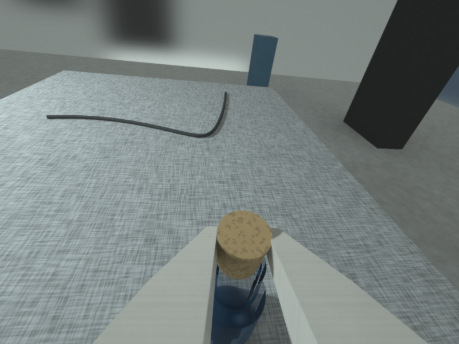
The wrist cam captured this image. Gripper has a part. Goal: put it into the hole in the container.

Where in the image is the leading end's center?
x=237, y=257
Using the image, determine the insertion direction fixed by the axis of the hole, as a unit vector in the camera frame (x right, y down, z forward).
[-0.11, 0.80, 0.59]
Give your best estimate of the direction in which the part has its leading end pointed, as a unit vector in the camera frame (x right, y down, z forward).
[-0.11, 0.74, 0.66]
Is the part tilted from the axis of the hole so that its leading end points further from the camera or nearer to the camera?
further
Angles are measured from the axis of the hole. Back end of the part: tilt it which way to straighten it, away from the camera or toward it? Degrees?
Away from the camera, 5°
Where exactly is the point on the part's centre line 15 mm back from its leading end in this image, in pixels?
x=241, y=243
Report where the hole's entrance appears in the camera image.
x=239, y=261
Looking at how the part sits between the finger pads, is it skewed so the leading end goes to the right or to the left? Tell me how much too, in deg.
left, 6°
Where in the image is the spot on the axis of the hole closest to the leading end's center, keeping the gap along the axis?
x=241, y=254
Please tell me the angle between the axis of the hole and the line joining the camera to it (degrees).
32°
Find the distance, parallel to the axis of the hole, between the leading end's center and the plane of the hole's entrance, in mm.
7.5 mm
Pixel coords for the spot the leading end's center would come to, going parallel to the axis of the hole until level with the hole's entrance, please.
x=236, y=264
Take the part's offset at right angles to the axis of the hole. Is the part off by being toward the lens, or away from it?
Toward the lens, 2.6 mm.
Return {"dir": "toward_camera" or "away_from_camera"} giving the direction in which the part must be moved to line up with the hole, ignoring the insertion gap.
{"dir": "away_from_camera"}
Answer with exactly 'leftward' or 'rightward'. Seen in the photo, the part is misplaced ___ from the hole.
leftward
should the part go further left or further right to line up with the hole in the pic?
further right
